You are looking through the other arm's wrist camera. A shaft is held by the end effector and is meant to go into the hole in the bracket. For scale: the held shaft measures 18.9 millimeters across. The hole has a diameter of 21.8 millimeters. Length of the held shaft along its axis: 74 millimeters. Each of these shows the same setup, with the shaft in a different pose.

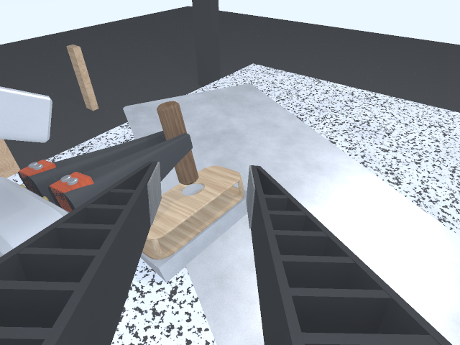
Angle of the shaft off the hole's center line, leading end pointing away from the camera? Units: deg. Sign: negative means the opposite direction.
0
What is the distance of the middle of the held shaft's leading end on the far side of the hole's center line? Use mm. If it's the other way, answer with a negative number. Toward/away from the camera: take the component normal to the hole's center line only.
-0.2

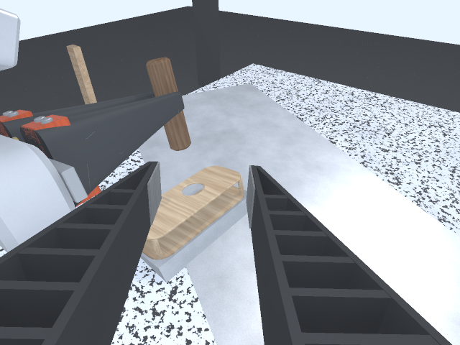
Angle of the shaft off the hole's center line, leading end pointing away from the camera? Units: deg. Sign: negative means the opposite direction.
0
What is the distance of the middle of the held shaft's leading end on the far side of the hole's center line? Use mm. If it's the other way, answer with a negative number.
0.0

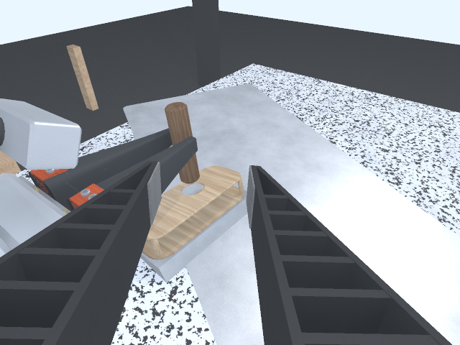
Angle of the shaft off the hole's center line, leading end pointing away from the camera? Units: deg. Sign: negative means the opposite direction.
+4
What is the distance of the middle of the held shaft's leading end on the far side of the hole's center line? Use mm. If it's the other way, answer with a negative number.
+6.4

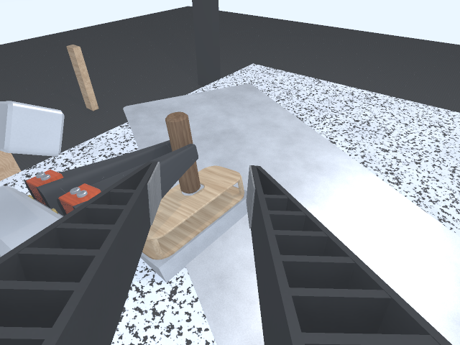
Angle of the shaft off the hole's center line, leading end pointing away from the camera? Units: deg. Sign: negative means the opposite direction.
+4
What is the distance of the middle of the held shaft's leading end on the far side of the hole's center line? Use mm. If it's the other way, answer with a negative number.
-1.3

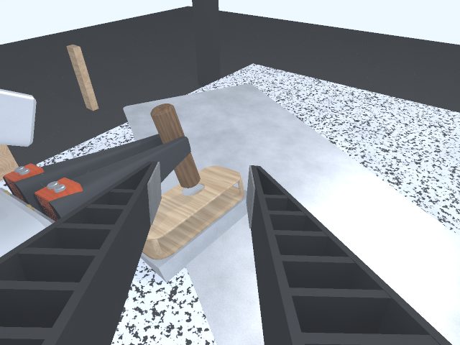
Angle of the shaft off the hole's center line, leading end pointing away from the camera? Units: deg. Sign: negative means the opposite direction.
+4
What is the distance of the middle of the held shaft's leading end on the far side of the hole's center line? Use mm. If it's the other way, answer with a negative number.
-10.6

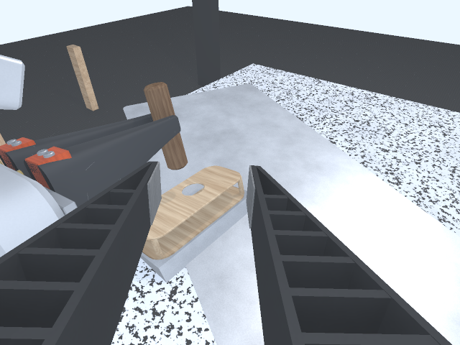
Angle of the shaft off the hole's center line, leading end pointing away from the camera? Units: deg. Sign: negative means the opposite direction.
0

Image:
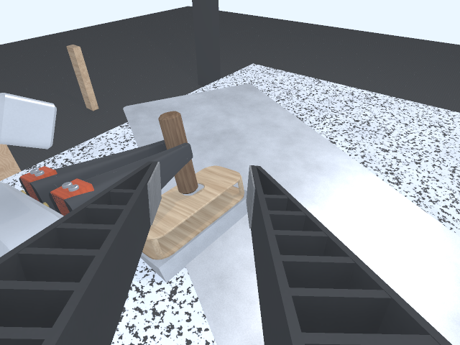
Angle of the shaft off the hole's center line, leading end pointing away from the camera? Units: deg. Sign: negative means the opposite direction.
-2
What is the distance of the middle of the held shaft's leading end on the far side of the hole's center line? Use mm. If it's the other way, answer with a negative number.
-2.9
